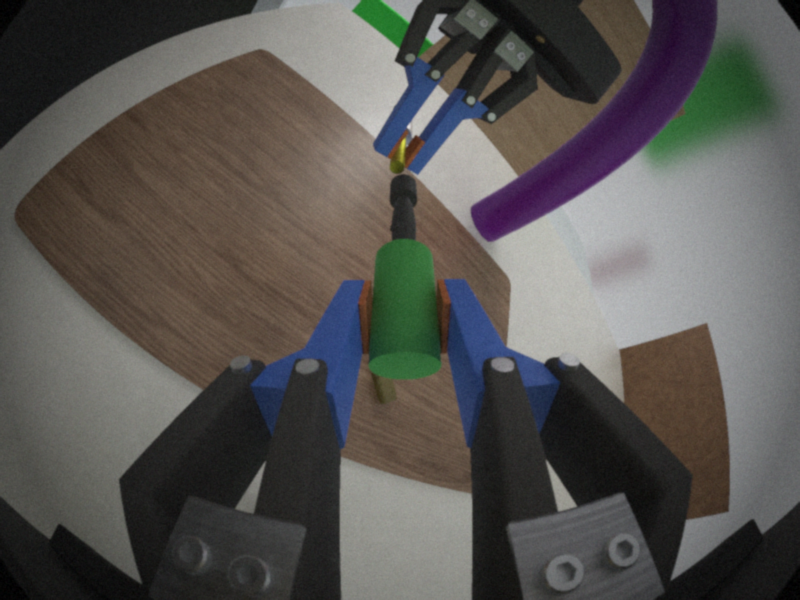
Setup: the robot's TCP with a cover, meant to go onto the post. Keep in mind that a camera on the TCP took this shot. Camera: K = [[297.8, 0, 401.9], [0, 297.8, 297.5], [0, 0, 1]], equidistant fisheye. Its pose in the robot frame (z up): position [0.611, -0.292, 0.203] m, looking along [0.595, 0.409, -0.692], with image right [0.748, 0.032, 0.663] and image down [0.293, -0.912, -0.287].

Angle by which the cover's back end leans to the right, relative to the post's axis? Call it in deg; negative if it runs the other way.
2
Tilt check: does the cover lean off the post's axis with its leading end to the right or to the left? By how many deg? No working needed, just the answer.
left, 2°
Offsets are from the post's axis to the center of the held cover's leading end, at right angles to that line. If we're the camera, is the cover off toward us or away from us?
away from us
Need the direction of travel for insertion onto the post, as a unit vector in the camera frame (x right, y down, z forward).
[0.03, -0.80, 0.61]
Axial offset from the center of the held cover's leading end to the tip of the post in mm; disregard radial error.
4.5 mm
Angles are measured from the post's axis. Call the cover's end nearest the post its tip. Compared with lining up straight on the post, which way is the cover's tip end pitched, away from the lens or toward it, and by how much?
Toward the lens, 2°
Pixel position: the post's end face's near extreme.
(397, 160)
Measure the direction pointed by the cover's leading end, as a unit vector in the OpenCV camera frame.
[0.00, -0.81, 0.58]
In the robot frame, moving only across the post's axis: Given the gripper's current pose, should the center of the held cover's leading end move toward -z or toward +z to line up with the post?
+z
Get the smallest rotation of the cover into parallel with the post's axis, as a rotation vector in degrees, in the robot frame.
[0, 0, -3]
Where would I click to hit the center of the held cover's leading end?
(403, 184)
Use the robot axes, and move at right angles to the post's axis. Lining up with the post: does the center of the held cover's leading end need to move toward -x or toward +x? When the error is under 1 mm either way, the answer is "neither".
-x
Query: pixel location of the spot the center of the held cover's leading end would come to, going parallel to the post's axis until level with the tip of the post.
(403, 180)
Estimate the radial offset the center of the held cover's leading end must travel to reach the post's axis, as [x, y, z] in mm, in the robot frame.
[-7.7, 1.8, 3.5]
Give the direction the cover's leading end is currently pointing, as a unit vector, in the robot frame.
[0.10, 0.98, -0.17]
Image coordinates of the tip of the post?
(397, 167)
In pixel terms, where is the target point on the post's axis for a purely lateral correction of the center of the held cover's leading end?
(396, 171)
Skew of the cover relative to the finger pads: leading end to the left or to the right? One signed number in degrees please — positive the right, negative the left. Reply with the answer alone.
0
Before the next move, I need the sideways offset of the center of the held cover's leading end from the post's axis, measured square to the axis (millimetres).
8.6 mm
